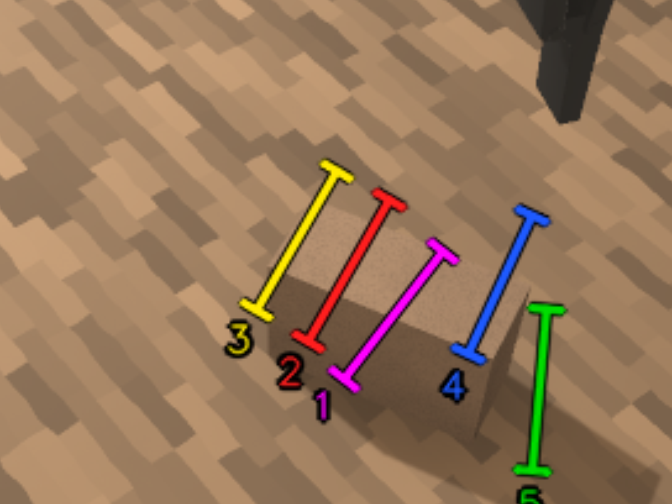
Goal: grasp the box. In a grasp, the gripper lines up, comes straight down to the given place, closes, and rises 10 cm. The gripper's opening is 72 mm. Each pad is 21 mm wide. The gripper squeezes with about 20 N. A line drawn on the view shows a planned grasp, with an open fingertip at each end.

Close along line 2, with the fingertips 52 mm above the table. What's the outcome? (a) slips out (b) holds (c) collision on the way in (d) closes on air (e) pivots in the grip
b
